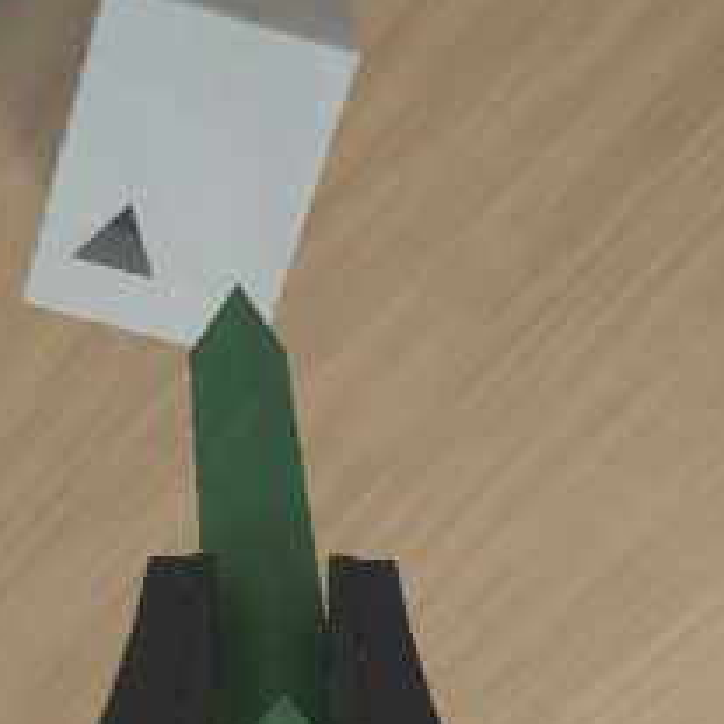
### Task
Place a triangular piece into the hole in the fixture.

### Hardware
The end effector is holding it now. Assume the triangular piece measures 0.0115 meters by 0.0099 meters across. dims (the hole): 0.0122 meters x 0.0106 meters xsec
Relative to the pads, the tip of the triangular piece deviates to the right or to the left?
Left
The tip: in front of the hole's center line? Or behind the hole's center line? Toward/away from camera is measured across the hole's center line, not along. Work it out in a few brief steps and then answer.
Tip at (237, 328), hole at (118, 246)
Gap along the axis ≈ 36.1 mm
Pushed straight in, it lands at (245, 202)
Its miss has a component of 62.6 px toward the viewer
Scale that way ≈ 6.49 px/mm
Offset = 62.6 / 6.49 = 9.6 mm
Answer: In front
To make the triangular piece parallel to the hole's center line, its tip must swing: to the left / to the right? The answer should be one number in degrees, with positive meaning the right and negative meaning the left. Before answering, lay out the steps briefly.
Tip at (237, 328)
50 mm back along its center line: (273, 668)
If it were straight, that would be at (219, 610)
The difference has a component of 64.7 px to the right
At about 11.4 px/mm, that's 64.7 / 11.4 = 5.7 mm
Its rear end leans asin(5.7 / 50) = 7° that way, so its tip points to the left
Answer: +7
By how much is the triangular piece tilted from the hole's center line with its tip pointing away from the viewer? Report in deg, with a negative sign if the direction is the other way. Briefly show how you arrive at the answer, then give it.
If it were straight, the triangular piece would be seen about 29° from end-on
It's seen about 37° from end-on
Its rear end leans 37 - 29 = 8° away from the viewer, so its tip points toward the viewer
Answer: -8
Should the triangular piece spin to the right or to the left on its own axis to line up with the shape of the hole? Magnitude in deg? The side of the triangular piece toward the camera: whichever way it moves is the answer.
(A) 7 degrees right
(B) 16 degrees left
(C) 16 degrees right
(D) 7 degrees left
C
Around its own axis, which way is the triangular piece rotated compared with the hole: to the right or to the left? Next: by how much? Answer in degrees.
Left, 16 degrees
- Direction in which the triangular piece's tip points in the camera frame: [-0.08, -0.49, 0.87]
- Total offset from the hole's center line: 19.2 mm
